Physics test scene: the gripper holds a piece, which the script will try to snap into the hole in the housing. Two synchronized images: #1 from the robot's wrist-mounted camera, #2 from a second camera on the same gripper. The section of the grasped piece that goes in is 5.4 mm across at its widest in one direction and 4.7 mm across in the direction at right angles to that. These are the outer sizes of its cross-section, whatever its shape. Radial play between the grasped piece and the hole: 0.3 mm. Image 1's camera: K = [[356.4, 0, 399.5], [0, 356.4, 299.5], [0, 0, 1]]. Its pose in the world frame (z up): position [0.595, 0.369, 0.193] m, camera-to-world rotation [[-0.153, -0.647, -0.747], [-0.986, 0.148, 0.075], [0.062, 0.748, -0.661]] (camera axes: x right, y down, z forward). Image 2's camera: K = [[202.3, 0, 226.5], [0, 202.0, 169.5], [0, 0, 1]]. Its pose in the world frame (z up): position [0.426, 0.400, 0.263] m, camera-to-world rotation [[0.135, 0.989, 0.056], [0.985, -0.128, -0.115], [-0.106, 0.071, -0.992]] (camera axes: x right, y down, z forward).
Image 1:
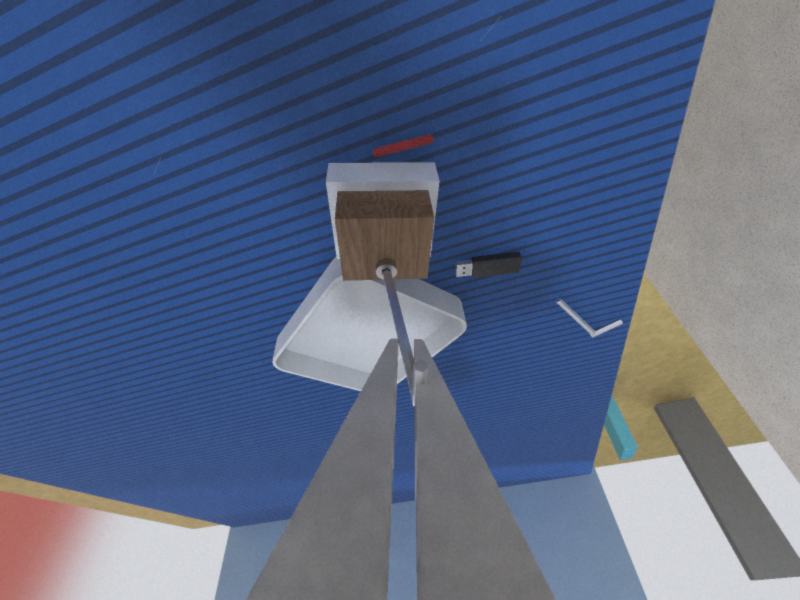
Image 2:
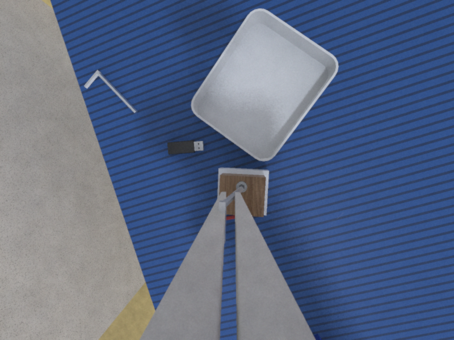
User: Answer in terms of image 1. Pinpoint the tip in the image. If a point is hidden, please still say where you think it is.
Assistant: x=386, y=273
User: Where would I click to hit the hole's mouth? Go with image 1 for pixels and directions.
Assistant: x=386, y=272
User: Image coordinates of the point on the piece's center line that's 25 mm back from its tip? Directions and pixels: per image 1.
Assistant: x=395, y=307
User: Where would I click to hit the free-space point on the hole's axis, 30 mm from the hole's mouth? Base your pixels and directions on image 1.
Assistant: x=388, y=314
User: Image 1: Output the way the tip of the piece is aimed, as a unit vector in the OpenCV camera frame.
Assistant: [-0.20, -0.74, 0.65]
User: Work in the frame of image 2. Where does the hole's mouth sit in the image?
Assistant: x=241, y=187
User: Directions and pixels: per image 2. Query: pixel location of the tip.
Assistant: x=241, y=188
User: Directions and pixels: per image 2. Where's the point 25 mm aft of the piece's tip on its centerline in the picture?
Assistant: x=236, y=192
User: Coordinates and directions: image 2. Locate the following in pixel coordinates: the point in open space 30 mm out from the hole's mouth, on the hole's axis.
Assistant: x=240, y=192
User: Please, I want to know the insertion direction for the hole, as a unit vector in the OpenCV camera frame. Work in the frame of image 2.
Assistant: [0.11, -0.07, 0.99]
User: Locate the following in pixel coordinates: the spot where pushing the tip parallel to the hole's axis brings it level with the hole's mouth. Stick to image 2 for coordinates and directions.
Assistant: x=241, y=188
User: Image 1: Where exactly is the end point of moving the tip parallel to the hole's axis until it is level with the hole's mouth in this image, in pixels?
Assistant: x=386, y=270
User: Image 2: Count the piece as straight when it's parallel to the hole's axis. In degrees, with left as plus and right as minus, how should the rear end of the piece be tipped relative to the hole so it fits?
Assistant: -8°
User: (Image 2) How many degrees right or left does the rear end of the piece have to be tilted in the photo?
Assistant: 8° right.
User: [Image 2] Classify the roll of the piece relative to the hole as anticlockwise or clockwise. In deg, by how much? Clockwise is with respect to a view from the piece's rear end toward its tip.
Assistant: Unclear from this view: somewhere between 19° clockwise and 14° anticlockwise. A closer look or another angle would help.
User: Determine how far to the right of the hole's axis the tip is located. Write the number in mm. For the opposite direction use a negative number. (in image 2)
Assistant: -0.1
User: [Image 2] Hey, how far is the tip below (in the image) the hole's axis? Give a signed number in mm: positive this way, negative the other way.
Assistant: +1.4
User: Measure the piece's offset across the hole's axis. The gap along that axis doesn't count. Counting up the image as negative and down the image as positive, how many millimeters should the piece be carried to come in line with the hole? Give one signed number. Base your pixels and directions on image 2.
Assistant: -1.4 mm
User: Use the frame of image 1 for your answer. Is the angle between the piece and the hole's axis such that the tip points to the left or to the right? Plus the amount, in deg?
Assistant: 8° left
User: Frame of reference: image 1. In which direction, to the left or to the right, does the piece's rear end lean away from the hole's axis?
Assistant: right
